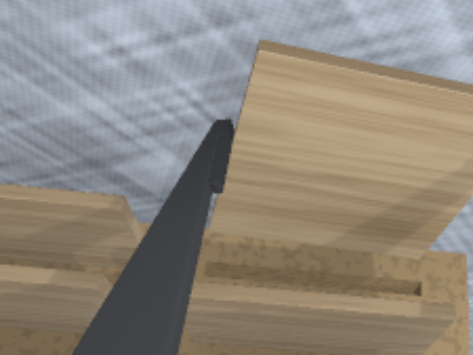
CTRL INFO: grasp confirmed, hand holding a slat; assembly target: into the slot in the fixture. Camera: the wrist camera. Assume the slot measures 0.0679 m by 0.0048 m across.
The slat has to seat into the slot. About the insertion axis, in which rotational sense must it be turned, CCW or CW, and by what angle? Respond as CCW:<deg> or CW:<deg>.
CW:3

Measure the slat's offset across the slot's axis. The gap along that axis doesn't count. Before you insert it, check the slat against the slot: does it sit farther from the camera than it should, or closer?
Farther

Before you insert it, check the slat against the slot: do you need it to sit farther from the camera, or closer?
Closer

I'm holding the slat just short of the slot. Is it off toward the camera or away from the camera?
It's off away from the camera.

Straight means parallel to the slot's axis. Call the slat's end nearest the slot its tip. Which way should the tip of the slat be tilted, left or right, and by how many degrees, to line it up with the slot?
Right, 11 degrees

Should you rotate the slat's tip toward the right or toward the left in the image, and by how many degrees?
Toward the right, 11°

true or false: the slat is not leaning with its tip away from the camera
true
